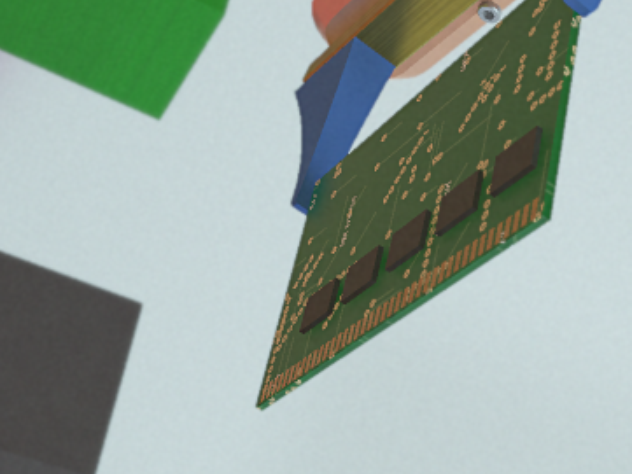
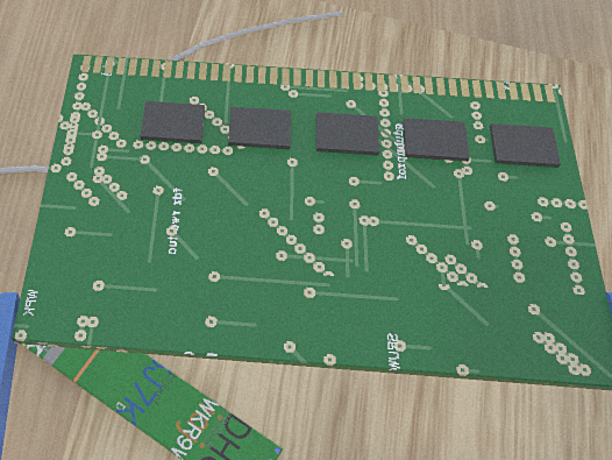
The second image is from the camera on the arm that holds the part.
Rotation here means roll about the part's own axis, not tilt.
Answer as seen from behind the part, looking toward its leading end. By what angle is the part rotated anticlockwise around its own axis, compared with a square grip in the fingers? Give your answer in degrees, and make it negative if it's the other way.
0
